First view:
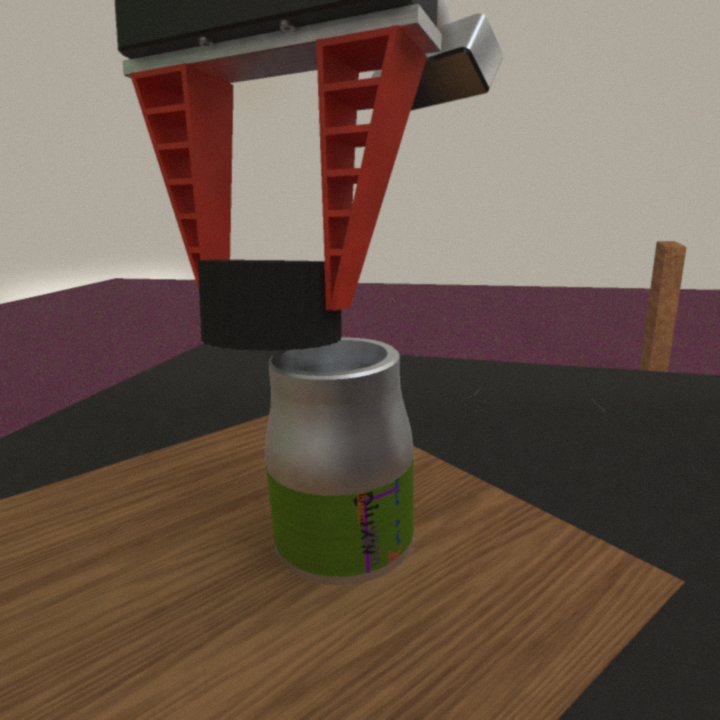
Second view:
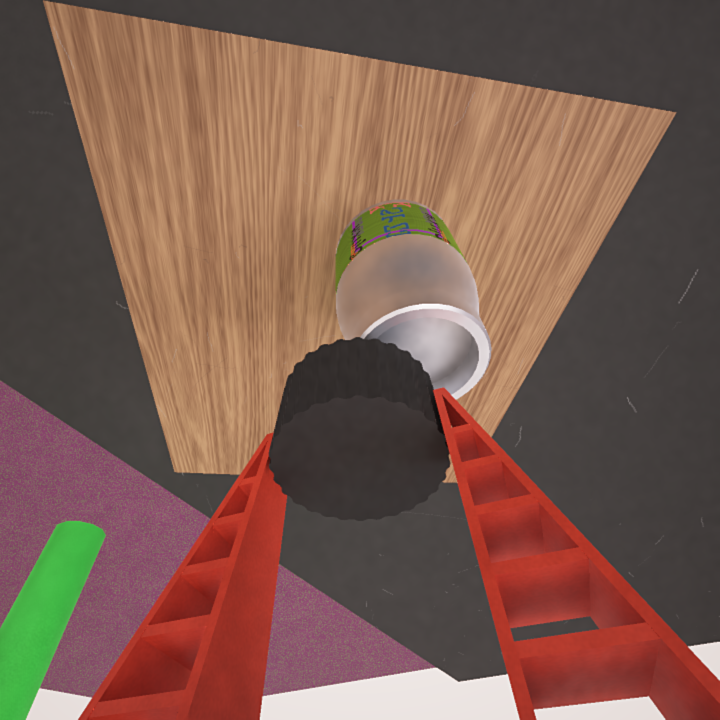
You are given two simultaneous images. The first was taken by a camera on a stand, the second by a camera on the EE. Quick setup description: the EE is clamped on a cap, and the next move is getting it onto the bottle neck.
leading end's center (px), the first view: (272, 338)
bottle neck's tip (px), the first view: (334, 354)
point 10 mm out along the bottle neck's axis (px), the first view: (332, 330)
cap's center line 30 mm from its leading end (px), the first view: (271, 263)
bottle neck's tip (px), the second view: (420, 365)
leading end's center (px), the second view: (358, 401)
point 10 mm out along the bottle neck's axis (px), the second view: (425, 384)
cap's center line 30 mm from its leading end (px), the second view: (359, 464)
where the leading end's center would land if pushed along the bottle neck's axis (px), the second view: (358, 390)
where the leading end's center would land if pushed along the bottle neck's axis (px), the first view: (274, 351)
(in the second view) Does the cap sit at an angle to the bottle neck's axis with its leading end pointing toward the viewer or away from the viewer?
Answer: away
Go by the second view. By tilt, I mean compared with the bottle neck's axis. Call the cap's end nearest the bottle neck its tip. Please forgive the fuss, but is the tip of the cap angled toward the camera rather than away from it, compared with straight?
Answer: No
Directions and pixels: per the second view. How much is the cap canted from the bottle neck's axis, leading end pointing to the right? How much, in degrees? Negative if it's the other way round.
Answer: 1
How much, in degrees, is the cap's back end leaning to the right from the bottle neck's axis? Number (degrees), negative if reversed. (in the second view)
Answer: -1
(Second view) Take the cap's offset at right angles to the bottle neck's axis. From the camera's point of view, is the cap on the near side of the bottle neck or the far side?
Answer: The far side.
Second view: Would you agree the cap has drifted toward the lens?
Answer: No
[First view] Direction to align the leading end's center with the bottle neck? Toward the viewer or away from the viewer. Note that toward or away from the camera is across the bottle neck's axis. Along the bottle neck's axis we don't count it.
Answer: toward
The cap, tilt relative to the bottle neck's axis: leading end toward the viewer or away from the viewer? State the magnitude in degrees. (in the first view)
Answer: toward, 6°
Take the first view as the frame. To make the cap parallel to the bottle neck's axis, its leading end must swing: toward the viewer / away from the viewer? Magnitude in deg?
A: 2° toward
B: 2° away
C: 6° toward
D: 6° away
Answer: D
